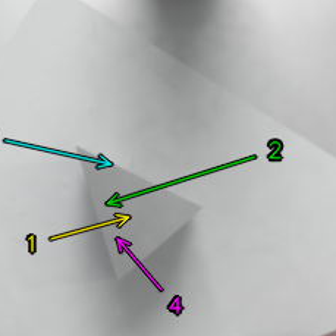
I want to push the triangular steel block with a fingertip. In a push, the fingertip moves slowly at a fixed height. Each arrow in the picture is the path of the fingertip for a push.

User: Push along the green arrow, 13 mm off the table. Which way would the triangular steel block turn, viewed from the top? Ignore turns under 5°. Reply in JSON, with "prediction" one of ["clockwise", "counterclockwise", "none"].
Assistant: {"prediction": "counterclockwise"}
